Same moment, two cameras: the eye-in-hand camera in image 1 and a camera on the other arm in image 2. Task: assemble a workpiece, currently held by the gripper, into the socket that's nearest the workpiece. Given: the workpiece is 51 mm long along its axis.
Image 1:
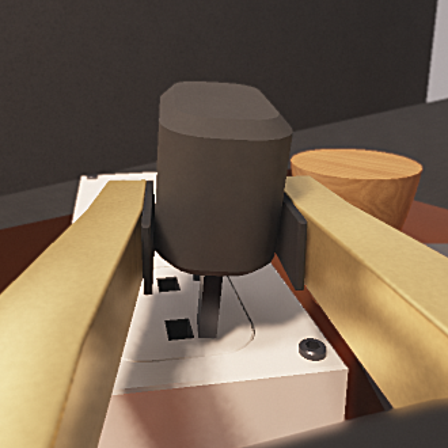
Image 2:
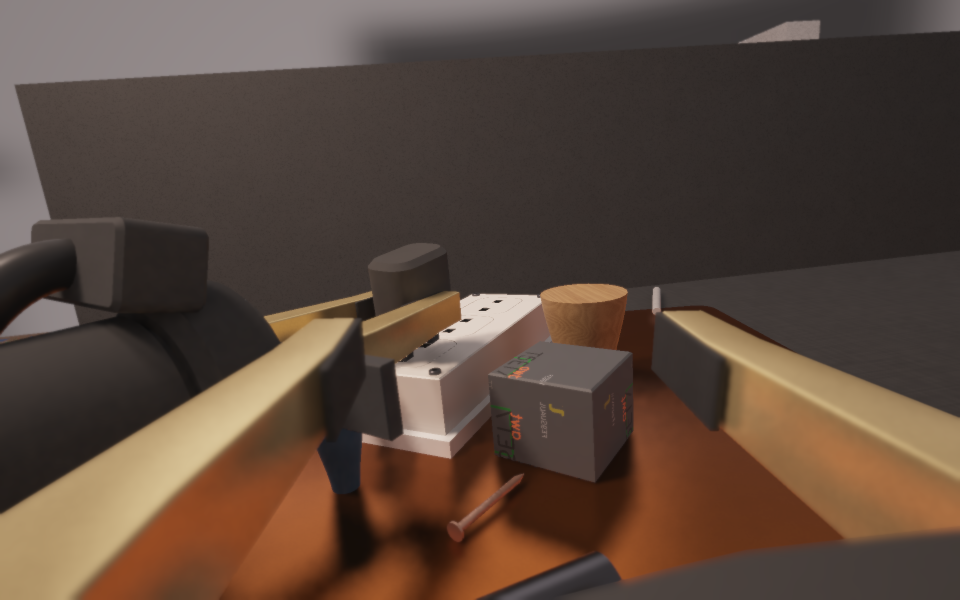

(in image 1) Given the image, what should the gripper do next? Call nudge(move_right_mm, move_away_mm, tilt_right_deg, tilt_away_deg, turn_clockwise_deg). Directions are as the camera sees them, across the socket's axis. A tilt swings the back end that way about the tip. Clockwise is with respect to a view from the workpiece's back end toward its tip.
nudge(-7.5, 3.1, -4, 6, -6)
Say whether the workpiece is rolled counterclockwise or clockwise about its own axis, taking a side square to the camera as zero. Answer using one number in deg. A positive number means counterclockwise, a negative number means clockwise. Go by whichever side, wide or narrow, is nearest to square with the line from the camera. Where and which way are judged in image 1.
7
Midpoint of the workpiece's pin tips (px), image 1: (202, 300)
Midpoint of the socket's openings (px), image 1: (173, 304)
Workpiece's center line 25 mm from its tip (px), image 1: (211, 209)
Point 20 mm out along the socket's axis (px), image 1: (171, 231)
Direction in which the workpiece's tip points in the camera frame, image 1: [-0.06, 0.94, 0.35]
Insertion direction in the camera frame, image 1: [0.01, 0.97, 0.25]
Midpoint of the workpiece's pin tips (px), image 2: (420, 350)
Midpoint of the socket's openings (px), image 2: (414, 351)
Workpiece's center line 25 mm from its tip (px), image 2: (414, 304)
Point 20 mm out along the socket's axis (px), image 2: (409, 314)
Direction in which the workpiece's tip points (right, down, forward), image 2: [0.08, 0.93, 0.35]
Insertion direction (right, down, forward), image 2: [0.08, 0.97, 0.23]
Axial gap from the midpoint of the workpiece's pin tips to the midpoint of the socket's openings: 3 mm
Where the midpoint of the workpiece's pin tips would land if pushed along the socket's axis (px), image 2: (421, 355)
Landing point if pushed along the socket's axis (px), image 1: (202, 310)
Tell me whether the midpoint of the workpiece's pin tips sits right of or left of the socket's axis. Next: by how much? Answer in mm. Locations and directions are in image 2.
3 mm right
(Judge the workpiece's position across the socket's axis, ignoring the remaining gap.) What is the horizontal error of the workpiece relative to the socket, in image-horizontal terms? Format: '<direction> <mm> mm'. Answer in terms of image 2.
right 3 mm
